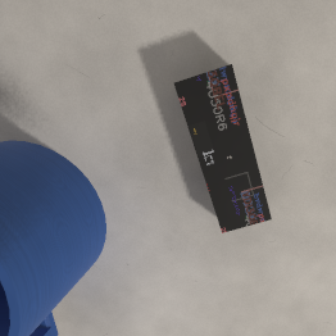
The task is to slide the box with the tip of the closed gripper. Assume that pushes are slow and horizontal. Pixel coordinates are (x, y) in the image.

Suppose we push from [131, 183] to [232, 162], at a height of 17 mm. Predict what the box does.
It slides, and turns counterclockwise by about 20° (seen from above).
